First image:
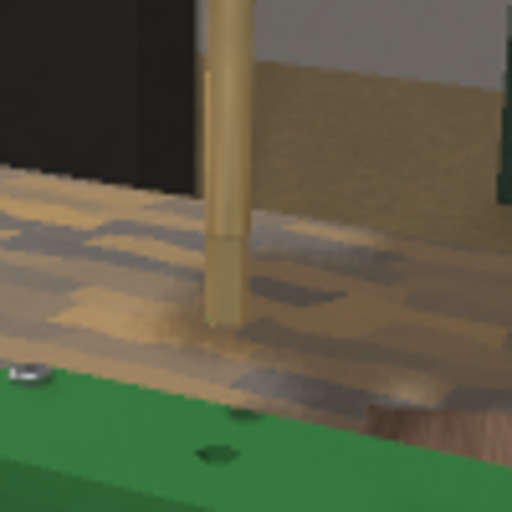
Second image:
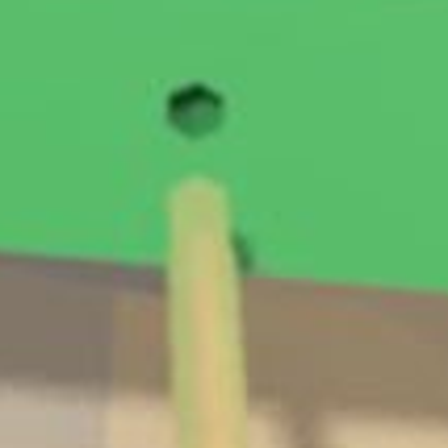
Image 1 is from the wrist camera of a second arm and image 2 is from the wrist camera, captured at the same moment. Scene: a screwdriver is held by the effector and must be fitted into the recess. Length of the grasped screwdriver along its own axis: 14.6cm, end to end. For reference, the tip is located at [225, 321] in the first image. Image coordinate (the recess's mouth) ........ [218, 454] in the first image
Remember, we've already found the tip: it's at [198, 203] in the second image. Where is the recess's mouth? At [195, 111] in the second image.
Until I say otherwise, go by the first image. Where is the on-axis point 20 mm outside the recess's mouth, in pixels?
[220, 278]
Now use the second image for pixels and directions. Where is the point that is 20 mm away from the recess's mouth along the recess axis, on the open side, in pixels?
[201, 218]
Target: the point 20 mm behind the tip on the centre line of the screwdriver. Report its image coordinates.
[204, 325]
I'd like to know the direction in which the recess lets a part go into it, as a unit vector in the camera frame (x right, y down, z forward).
[0.07, -0.25, 0.97]
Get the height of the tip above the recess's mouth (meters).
0.0150
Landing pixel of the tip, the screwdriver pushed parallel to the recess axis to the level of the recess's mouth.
[193, 124]
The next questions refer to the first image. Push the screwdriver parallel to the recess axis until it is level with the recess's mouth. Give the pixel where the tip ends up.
[223, 451]
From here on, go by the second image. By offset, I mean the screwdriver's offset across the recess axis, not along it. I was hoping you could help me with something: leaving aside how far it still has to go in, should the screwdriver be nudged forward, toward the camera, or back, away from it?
forward
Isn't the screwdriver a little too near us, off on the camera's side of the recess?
No
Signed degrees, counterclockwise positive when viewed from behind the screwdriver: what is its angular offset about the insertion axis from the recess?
+8
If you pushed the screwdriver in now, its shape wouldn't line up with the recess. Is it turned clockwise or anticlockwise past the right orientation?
It's turned anticlockwise past it.
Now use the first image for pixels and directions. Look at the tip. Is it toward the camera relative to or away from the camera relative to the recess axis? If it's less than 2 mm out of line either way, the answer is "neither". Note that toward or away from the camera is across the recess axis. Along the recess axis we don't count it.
neither
